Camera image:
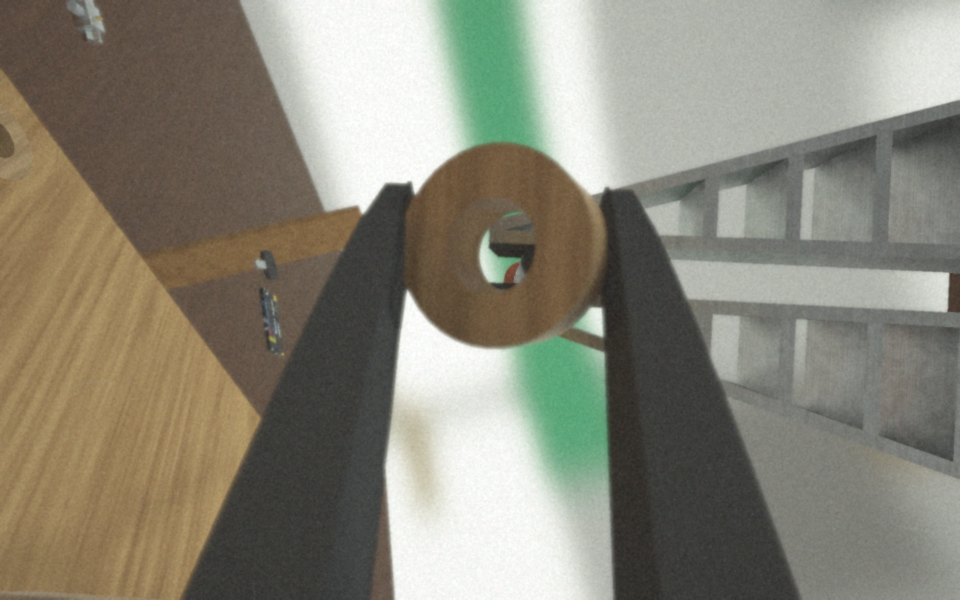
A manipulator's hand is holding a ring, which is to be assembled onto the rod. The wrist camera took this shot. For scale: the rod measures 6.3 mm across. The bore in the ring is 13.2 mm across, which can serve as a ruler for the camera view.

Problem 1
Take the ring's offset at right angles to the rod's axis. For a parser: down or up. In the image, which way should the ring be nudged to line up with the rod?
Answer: down

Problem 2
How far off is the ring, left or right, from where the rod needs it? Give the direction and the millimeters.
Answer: 4 mm left

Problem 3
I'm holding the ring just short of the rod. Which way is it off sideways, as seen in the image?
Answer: Left.

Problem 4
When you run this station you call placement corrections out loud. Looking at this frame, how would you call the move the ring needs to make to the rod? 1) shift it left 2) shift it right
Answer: 2

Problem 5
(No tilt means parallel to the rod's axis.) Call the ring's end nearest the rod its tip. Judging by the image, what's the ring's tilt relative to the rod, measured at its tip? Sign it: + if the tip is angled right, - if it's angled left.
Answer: 20.6°

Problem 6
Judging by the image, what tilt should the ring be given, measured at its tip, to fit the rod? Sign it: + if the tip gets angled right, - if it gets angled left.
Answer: -20.6°
